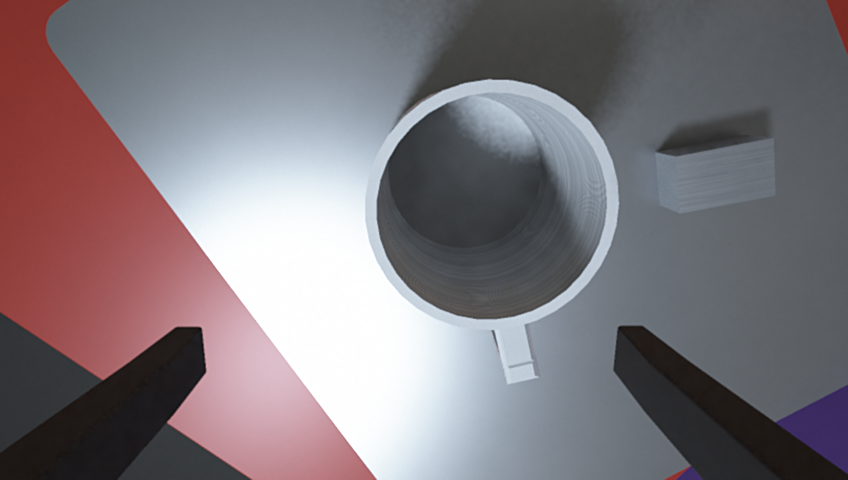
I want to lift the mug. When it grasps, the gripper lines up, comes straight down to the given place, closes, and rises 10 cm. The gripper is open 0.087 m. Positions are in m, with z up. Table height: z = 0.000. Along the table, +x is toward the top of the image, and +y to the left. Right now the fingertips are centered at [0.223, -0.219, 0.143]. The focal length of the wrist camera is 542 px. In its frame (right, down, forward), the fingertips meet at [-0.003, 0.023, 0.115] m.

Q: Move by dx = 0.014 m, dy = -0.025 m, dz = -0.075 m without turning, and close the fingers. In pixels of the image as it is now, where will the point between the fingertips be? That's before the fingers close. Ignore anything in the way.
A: [486, 214]

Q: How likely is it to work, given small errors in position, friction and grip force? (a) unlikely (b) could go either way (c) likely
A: c

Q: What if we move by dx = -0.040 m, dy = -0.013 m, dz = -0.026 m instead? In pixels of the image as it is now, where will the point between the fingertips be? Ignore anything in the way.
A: [460, 441]

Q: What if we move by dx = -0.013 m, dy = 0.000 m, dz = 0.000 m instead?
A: [411, 406]

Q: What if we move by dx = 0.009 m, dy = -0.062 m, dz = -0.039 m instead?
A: [634, 256]

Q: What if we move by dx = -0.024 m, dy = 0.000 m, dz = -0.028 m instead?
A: [412, 386]
